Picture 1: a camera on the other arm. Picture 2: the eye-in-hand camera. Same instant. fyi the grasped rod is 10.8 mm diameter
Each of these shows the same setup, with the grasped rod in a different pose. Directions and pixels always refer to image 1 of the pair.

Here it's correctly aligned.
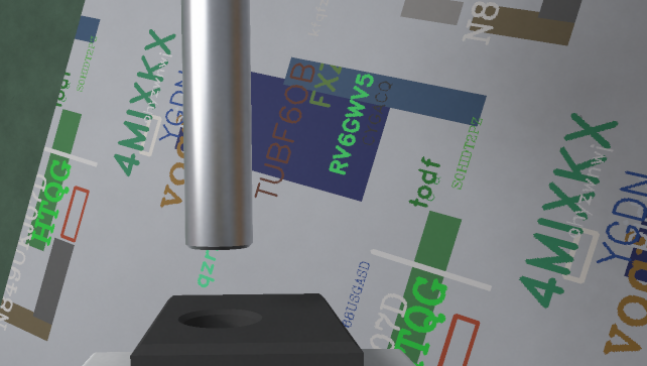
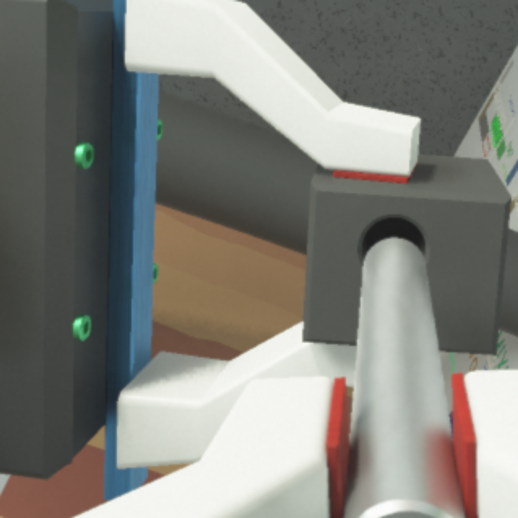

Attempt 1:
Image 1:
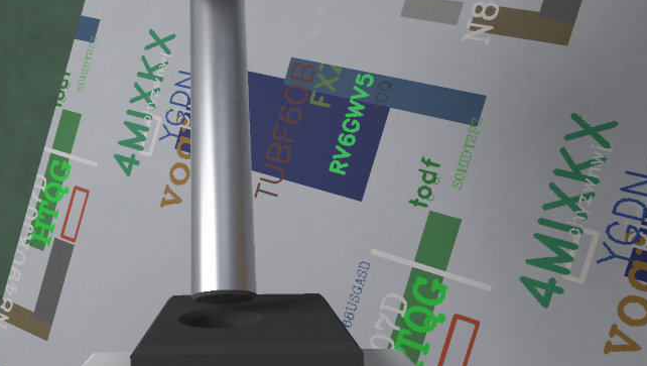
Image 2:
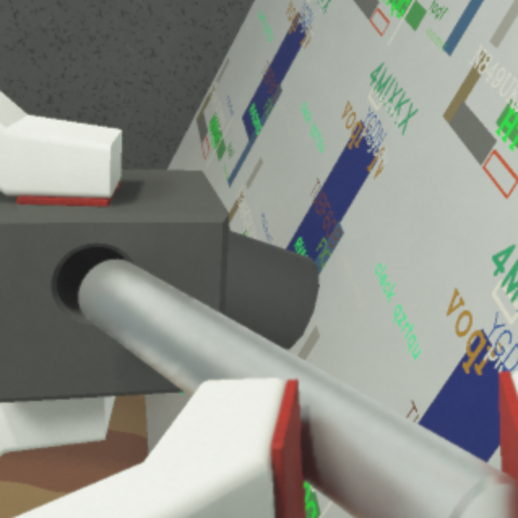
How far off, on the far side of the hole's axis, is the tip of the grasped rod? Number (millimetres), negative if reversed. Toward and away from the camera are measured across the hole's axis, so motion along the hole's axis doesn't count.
2

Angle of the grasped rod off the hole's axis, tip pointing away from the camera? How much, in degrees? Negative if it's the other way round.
-21

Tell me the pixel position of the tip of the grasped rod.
(224, 299)

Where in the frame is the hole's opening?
(220, 317)

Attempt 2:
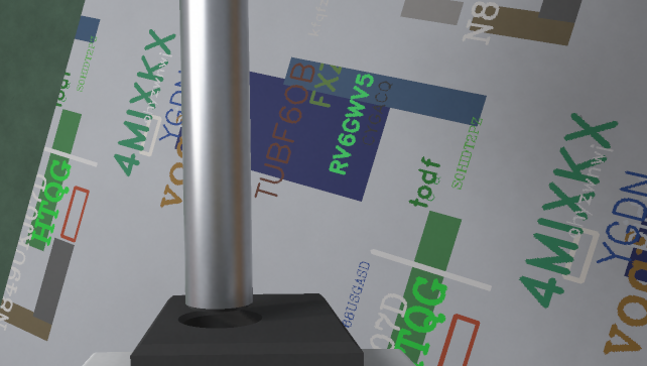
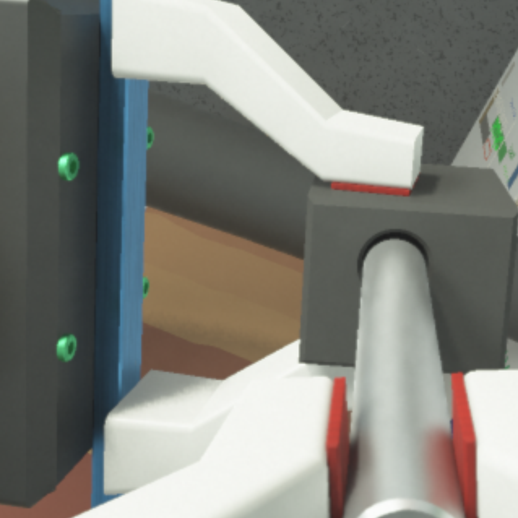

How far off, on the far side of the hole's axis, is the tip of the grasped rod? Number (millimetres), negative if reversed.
0

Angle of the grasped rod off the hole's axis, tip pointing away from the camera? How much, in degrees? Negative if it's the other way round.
0

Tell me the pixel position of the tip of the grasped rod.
(219, 305)

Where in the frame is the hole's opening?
(220, 317)
